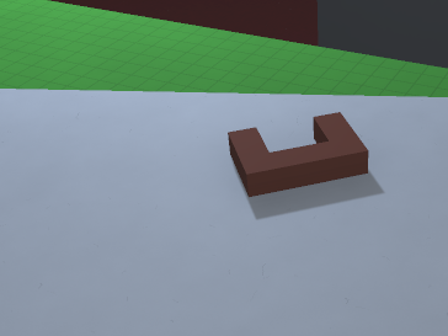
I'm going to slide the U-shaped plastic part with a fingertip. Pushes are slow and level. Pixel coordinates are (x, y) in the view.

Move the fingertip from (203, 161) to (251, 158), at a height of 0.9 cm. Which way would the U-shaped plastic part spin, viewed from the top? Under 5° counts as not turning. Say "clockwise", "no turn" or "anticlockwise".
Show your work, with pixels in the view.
In the view, it goes mostly right.
The center of mass is at (298, 156).
The push's line passes through the center of mass.
Pushing right, through the center of mass, slides it with almost no turn.
Answer: no turn
